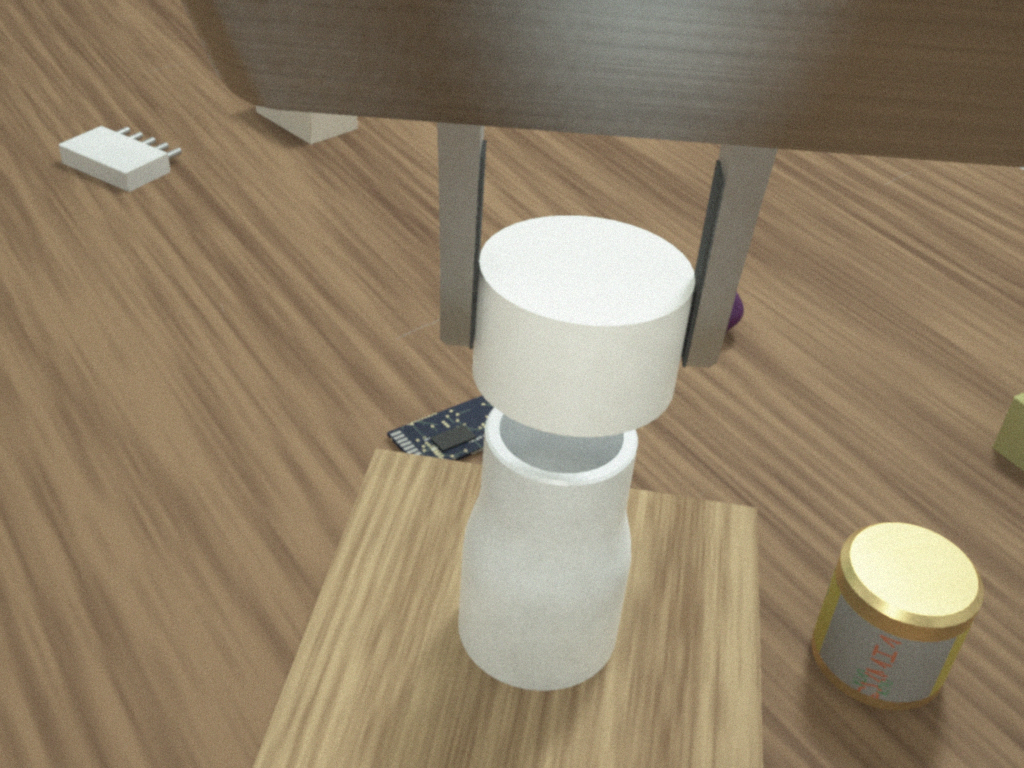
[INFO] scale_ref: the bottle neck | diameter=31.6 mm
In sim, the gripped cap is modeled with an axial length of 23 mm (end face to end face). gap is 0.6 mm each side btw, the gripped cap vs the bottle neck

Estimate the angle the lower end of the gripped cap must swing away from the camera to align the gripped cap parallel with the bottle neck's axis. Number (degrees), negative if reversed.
2
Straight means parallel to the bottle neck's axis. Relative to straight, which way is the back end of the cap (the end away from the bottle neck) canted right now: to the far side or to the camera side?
Far side
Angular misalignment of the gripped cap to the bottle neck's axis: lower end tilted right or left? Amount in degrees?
0 deg
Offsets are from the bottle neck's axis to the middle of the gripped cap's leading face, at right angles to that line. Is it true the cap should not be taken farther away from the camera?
No
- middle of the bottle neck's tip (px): [561, 431]
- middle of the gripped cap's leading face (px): [573, 375]
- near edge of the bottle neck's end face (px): [555, 480]
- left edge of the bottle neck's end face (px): [488, 421]
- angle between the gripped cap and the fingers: 2 deg
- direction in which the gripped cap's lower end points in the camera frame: [-0.07, 0.81, 0.58]
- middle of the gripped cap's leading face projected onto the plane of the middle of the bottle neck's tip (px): [560, 475]
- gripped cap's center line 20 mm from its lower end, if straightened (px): [584, 283]
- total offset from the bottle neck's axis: 13.6 mm
